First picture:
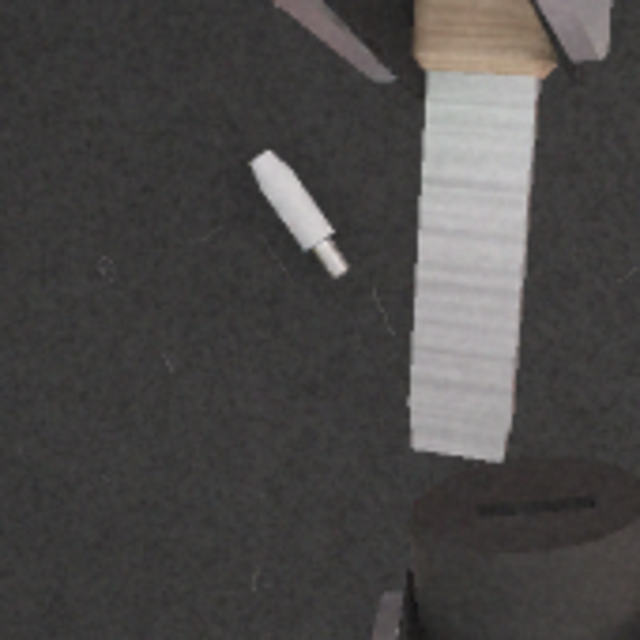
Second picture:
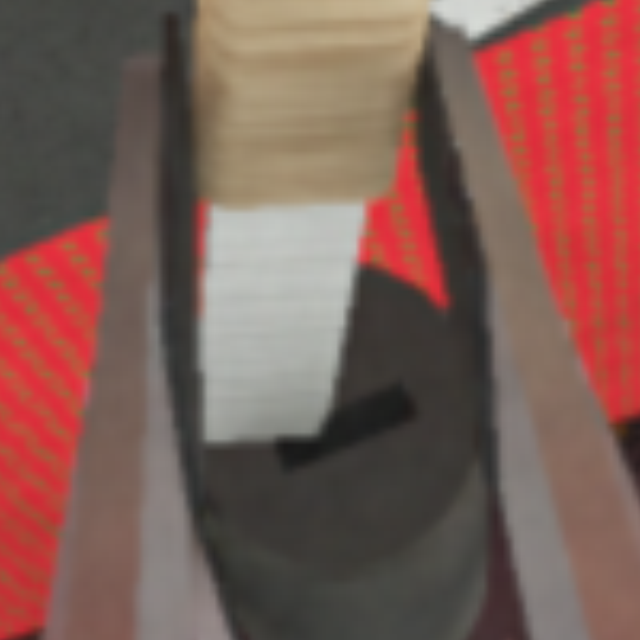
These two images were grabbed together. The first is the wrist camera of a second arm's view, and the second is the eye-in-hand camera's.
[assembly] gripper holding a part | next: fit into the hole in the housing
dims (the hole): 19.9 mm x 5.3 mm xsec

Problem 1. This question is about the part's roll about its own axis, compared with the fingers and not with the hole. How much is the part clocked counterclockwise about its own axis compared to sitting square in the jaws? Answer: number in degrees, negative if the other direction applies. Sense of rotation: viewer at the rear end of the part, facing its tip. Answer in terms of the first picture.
3
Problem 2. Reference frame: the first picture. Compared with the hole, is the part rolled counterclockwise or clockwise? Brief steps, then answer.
Across its tip, its midline runs from (414, 447) to (502, 461)
Matched to the hole, that would run from (411, 451) to (503, 457)
So it's rolled about 14° clockwise
=> clockwise
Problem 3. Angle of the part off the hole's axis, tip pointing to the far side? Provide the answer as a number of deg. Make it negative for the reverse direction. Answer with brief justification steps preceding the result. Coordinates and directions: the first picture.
If it were straight, the part would be seen about 70° from end-on
It's seen about 70° from end-on
Its rear end leans 70 - 70 = 0°
=> 0
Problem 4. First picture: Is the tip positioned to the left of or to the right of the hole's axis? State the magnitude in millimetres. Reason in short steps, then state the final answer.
Tip at (457, 454), hole at (534, 506)
Gap along the axis ≈ 10.5 mm
Pushed straight in, it lands at (463, 513)
Its miss has a component of 71.1 px left
Scale that way ≈ 5.99 px/mm
Offset = 71.1 / 5.99 = 11.9 mm
=> left, 11.9 mm
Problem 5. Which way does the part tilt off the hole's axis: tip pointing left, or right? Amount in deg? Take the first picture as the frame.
left, 10 degrees
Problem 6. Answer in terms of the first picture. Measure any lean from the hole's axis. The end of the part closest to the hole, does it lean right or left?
It leans left.
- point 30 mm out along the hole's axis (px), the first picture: (519, 332)
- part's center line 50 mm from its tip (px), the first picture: (478, 144)
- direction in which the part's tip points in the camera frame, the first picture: [-0.07, 0.97, 0.22]
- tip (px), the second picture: (257, 433)
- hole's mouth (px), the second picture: (345, 426)
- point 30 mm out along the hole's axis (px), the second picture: (331, 328)
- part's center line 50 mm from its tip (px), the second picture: (284, 221)
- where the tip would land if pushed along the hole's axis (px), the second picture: (265, 464)
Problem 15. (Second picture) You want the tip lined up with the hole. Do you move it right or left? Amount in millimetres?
right, 11.6 mm
